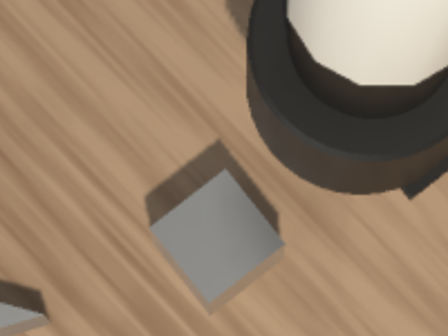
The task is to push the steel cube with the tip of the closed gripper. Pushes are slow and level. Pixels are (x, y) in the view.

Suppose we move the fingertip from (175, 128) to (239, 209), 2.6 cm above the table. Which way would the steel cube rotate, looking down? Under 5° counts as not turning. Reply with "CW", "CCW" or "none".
CW
